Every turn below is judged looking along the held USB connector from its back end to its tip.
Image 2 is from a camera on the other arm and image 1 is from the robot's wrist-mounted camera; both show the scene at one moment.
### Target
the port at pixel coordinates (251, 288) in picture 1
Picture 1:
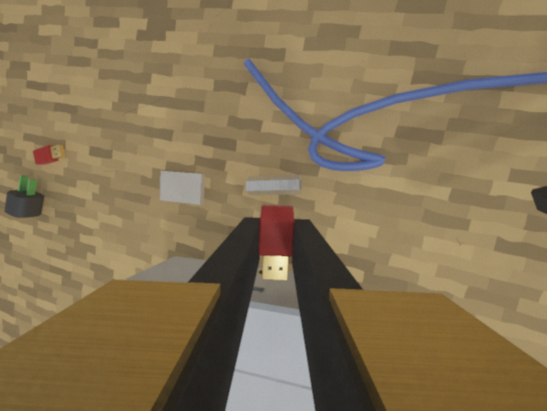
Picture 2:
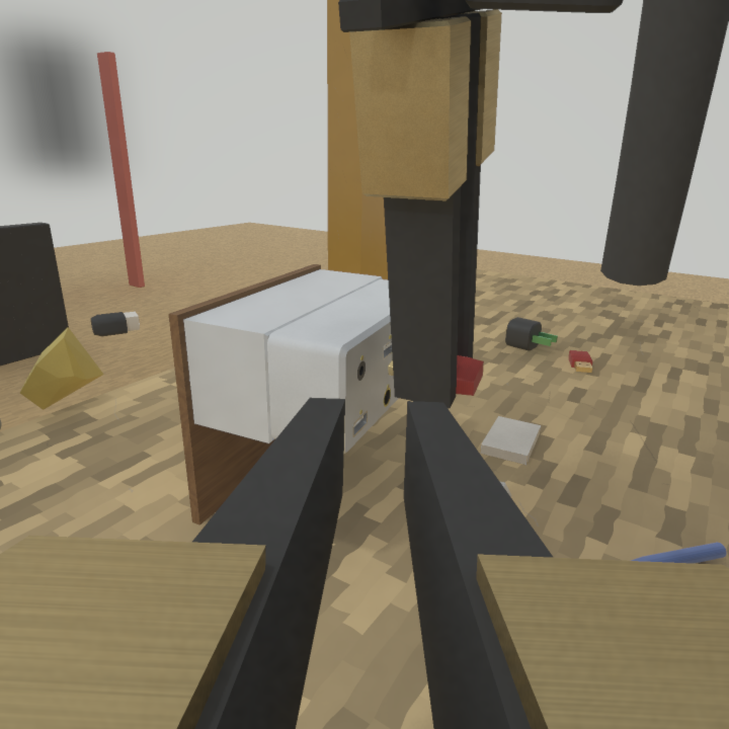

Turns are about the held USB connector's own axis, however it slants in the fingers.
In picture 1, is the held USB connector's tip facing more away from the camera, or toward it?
Away
